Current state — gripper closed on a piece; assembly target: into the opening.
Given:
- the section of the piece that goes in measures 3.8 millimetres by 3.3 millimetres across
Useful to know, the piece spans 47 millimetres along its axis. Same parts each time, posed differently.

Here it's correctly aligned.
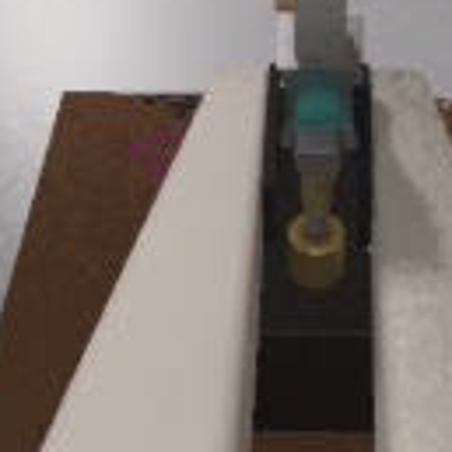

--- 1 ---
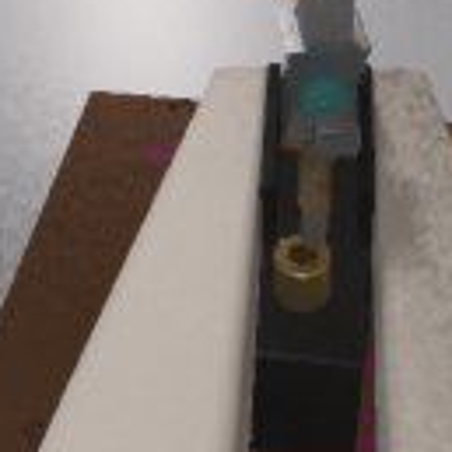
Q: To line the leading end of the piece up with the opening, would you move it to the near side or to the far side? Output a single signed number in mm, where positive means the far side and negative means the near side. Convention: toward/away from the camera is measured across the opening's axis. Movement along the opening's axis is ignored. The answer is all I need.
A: 0
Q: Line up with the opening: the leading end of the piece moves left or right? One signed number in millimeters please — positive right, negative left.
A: -1
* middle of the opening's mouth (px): [303, 253]

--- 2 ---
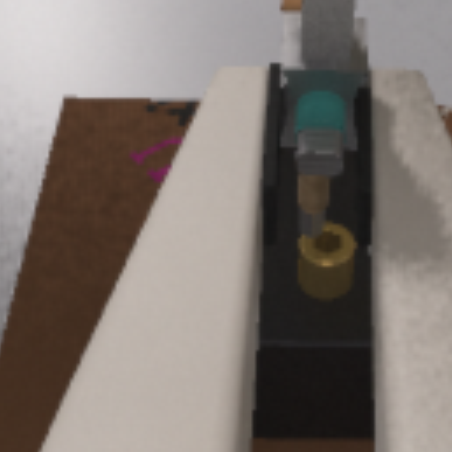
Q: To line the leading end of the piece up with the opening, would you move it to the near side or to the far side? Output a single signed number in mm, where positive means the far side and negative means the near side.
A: 0
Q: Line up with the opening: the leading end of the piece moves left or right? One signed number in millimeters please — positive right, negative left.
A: 2
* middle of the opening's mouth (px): [327, 241]

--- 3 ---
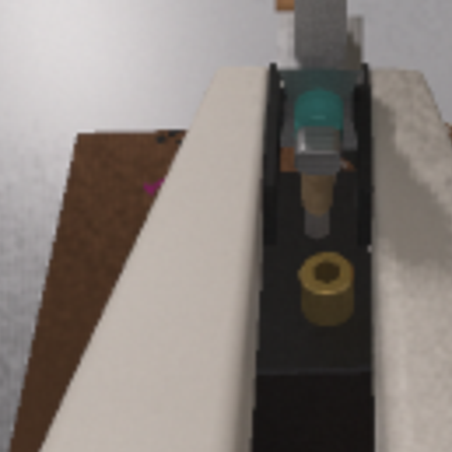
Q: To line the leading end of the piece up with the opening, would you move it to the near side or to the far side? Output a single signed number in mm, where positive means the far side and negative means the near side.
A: 2
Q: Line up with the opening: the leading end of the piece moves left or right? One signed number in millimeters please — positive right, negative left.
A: 1
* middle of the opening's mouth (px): [326, 271]

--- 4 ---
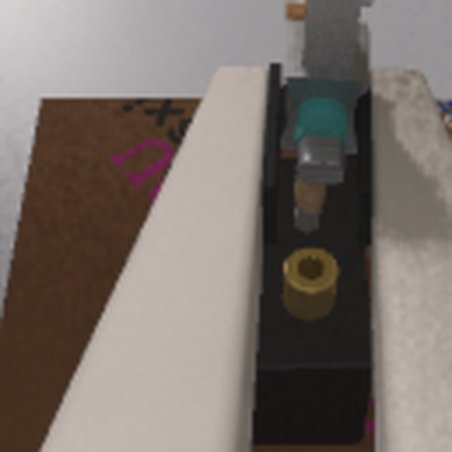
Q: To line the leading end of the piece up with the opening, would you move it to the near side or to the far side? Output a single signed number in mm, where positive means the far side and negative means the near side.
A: 0
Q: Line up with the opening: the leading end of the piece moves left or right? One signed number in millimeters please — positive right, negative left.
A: 1
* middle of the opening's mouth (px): [311, 267]

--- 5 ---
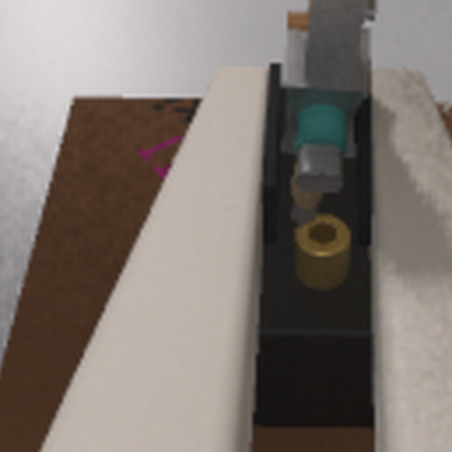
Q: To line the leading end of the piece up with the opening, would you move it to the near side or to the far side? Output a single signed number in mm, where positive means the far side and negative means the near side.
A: 0
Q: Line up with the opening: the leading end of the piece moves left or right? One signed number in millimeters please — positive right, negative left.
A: 3
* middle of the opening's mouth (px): [322, 232]

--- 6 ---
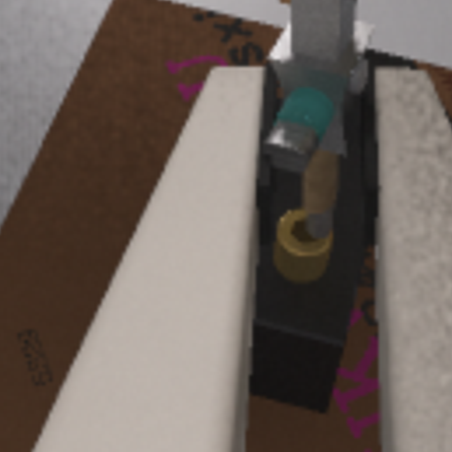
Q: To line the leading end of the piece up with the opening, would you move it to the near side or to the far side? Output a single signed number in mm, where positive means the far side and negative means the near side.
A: 1
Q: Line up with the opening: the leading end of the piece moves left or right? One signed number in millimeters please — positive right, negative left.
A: -2
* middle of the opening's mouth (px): [305, 230]

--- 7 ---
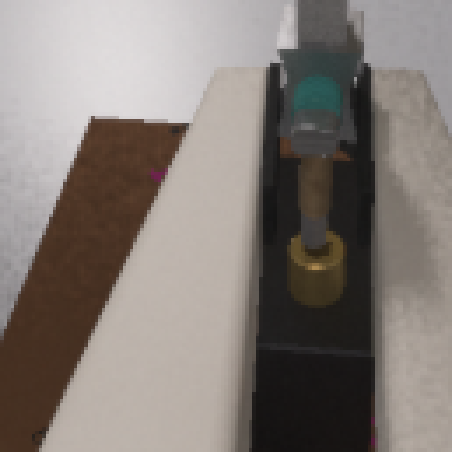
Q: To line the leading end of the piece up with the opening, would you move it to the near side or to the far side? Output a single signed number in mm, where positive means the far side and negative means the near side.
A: 1
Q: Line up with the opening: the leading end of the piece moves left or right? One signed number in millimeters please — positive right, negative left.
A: 1
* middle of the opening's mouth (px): [317, 246]
